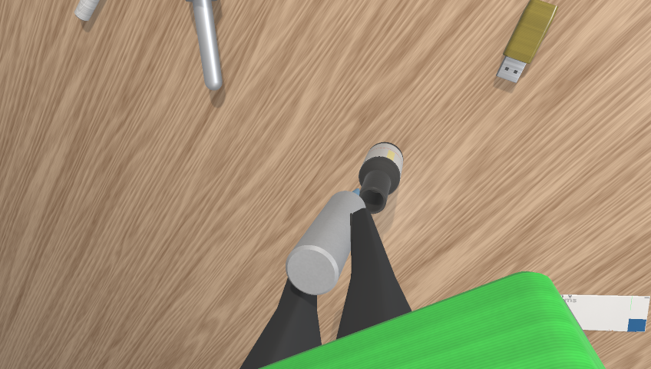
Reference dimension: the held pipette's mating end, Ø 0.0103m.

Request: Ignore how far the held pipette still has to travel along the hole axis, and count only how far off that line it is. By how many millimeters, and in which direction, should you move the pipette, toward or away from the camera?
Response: 7 mm away from the camera

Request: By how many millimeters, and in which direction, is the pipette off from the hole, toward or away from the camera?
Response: 7 mm toward the camera

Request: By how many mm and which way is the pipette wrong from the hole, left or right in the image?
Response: 9 mm left

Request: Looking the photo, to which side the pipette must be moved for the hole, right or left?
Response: Right

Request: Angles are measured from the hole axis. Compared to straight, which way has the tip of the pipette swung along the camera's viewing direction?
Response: Away from the camera

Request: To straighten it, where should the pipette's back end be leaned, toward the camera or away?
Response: It should be leaned away from the camera.

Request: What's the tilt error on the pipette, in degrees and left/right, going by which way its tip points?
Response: 2° right
